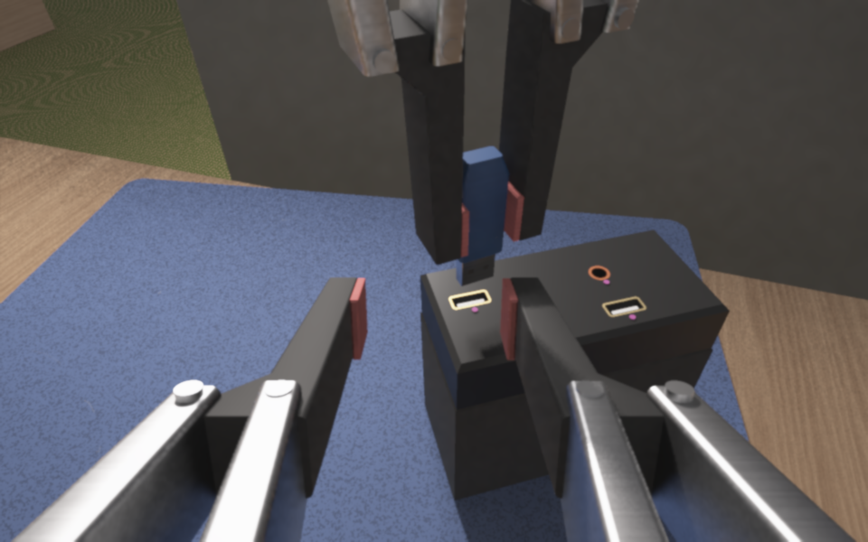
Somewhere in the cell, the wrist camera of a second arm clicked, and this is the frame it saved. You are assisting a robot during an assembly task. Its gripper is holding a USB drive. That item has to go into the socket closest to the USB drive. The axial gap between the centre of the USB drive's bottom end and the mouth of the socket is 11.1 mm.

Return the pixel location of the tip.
[474, 277]

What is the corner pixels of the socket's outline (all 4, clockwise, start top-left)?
[450, 298], [484, 291], [489, 301], [454, 308]

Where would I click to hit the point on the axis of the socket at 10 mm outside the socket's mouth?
[470, 278]

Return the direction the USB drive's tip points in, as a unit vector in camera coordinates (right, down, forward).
[0.01, 0.73, 0.68]

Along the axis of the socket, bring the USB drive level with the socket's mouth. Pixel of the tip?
[473, 301]

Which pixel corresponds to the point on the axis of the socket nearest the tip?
[470, 276]

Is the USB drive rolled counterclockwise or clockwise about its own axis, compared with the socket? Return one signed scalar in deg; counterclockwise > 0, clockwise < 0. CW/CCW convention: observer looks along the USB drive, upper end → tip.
8

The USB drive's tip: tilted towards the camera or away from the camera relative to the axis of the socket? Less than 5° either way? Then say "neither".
neither

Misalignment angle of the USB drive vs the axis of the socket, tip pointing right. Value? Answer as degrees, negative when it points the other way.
0

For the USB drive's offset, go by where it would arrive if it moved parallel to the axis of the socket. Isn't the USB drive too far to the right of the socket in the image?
Yes

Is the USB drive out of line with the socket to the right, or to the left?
right
